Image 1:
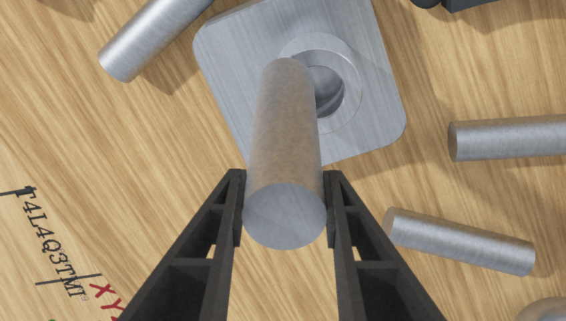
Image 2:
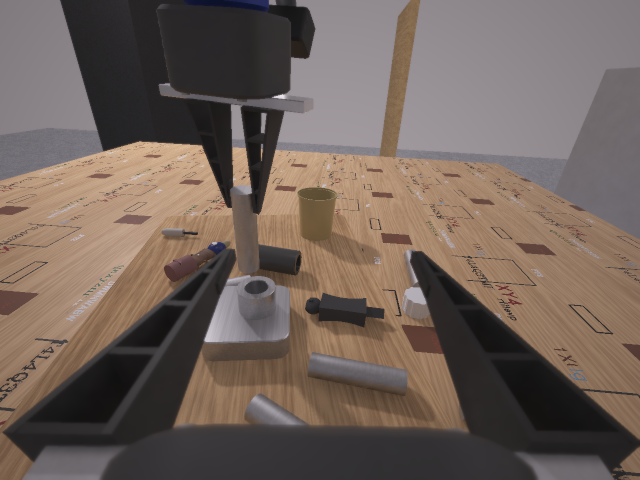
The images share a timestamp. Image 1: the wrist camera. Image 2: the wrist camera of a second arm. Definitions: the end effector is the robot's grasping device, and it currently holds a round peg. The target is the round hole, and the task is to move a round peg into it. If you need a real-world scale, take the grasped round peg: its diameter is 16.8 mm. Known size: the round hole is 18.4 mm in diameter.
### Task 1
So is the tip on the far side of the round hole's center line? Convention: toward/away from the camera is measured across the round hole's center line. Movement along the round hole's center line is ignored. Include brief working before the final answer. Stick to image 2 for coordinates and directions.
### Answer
Image 2: tip at [249, 266], round hole at [256, 286]
Image 1: tip at [286, 83], round hole at [316, 93]
Let g be the gap along the axis, d the offset away from image 2's camera, and s the offset to the right in image 2
s ≈ -4.6 mm
In image 2 it looks 16.2 mm out along the axis: 0.81 g + 0.58 d + 0.01 s = 16.2
In image 1 it looks -3.2 mm out along the axis: 0.34 g - 0.83 d - 0.43 s = -3.2
Solving: g = 12.1 mm, d = 11.2 mm
=> yes
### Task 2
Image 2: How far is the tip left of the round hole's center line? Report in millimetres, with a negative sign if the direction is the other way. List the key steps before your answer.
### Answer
Tip at [249, 266], round hole at [256, 286]
Gap along the axis ≈ 12.0 mm
Pushed straight in, it lands at [250, 279]
Its miss has a component of 5.8 px left
Scale that way ≈ 1.27 px/mm
Offset = 5.8 / 1.27 = 4.6 mm
=> 4.6
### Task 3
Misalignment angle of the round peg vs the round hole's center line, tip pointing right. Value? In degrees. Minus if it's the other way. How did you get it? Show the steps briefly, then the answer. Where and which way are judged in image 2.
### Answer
Tip at [249, 266]
50 mm back along its center line: [244, 211]
If it were straight, that would be at [244, 208]
The difference has a component of 0.1 px left
At about 1.43 px/mm, that's 0.1 / 1.43 = 0.1 mm
Its tail end leans asin(0.1 / 50) = 0° that way
=> 0
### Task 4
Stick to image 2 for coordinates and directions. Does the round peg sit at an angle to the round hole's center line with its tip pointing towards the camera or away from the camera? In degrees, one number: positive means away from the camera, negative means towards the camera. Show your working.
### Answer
If it were straight, the round peg would be seen about 58° from end-on
It's seen about 53° from end-on
Its tail end leans 58 - 53 = 5° towards the camera, so its tip points away from the camera
=> 5
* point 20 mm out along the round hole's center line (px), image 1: [316, 116]
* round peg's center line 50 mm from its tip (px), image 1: [284, 172]
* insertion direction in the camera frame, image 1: [0.05, -0.46, 0.88]
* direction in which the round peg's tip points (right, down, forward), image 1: [0.01, -0.53, 0.85]
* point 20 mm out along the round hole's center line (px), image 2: [254, 265]
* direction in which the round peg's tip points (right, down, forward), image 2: [-0.06, 0.84, 0.54]
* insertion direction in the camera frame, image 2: [-0.05, 0.88, 0.47]
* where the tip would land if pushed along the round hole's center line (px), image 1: [287, 71]
